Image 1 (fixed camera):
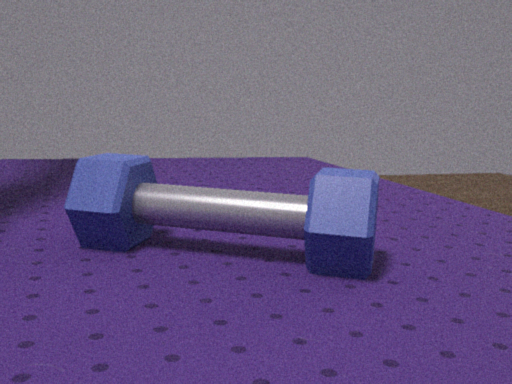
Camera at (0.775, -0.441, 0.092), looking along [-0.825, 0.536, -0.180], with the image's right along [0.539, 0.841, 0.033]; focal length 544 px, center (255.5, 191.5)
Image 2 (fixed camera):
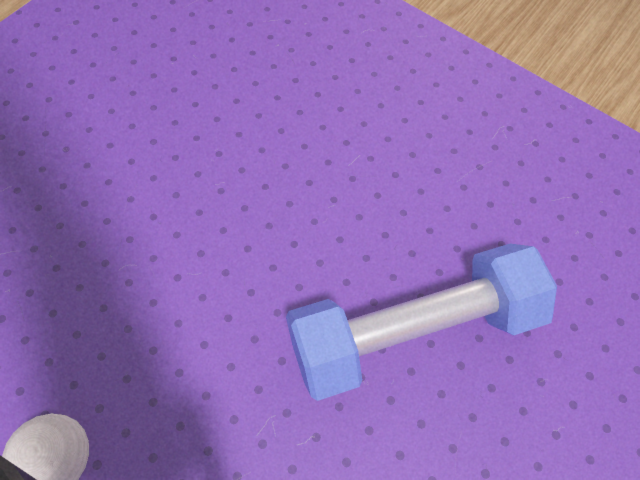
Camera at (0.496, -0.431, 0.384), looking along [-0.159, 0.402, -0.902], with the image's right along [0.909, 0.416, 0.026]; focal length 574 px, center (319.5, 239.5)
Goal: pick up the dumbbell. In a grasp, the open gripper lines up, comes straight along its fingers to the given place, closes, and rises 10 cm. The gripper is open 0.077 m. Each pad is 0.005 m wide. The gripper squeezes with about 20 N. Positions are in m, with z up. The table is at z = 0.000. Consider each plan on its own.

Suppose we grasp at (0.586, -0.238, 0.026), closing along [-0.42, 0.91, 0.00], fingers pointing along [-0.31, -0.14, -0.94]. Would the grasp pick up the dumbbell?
No.

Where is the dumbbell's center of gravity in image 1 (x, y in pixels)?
(223, 210)

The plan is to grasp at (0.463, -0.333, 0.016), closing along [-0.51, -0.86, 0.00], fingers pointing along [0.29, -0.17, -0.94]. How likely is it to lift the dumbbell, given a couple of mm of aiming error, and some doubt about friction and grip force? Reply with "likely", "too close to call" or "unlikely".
too close to call
